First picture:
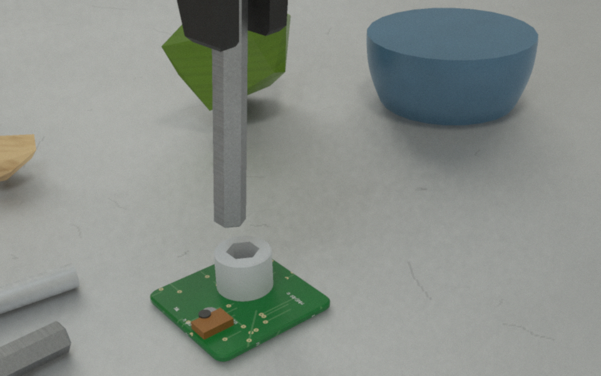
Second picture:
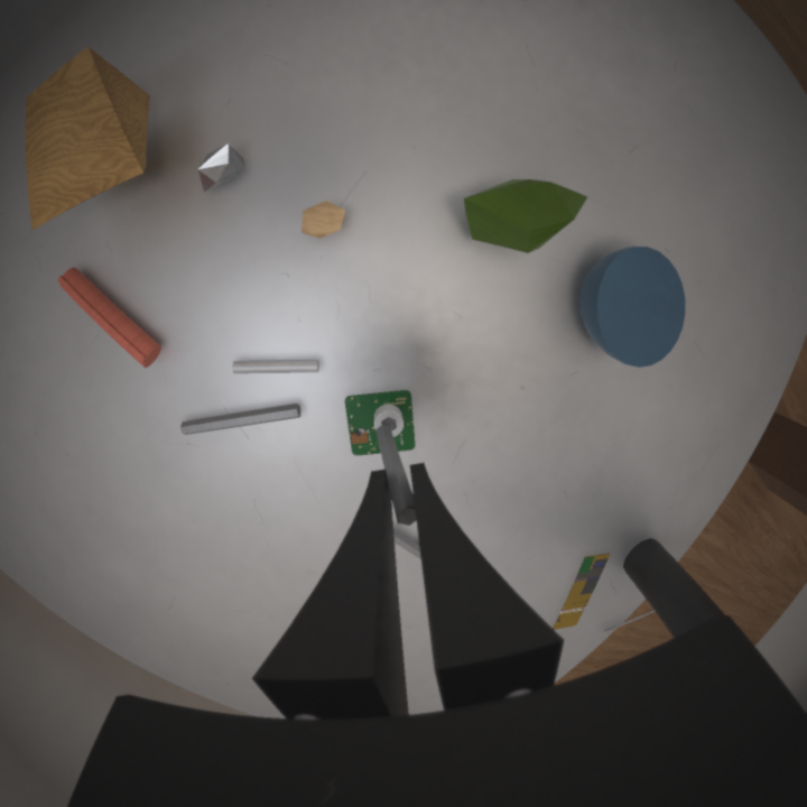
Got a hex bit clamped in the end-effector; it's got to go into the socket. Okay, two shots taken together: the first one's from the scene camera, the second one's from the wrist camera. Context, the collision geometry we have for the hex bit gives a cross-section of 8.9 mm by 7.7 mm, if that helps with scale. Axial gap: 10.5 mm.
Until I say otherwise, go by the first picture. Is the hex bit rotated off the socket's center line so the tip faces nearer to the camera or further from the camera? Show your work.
Tip at [230, 221]
30 mm back along its center line: [229, 118]
If it were straight, that would be at [222, 120]
The difference has a component of 1.8 px further from the camera
At about 1.56 px/mm, that's 1.8 / 1.56 = 1.2 mm
Its rear end leans asin(1.2 / 30) = 2° that way, so its tip points nearer to the camera
=> Nearer
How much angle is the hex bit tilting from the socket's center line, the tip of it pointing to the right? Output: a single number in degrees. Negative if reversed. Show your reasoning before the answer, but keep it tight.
Tip at [230, 221]
30 mm back along its center line: [229, 118]
If it were straight, that would be at [222, 120]
The difference has a component of 7.4 px to the right
At about 3.91 px/mm, that's 7.4 / 3.91 = 1.9 mm
Its rear end leans asin(1.9 / 30) = 4° that way, so its tip points to the left
=> -4
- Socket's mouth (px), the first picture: [242, 250]
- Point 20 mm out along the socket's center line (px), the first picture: [238, 187]
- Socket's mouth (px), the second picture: [389, 424]
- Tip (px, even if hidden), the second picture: [383, 431]
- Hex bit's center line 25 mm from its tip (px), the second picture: [388, 451]
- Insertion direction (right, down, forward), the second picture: [-0.08, -0.30, 0.95]
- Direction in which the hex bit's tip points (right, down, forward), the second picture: [-0.15, -0.29, 0.94]
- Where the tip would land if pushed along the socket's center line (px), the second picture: [382, 424]
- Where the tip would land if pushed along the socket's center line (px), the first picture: [232, 253]
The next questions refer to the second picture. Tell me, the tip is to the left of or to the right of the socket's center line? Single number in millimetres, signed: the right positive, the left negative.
-3.3
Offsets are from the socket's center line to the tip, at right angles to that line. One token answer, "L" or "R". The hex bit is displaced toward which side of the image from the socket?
L
